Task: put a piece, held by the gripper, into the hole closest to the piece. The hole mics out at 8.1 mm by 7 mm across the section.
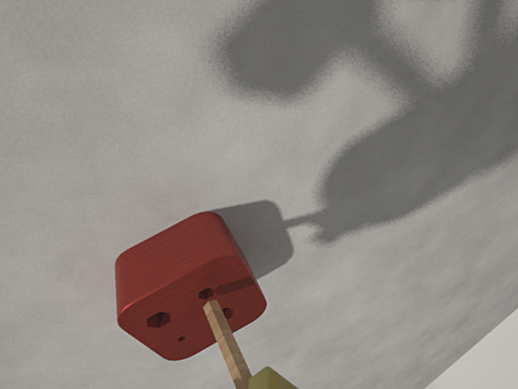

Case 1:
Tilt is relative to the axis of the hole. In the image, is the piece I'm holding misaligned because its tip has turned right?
No

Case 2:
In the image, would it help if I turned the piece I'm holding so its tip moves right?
Yes

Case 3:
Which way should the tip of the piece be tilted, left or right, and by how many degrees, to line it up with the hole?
Right, 4.8 degrees

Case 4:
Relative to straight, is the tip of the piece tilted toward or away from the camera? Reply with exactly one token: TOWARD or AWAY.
AWAY
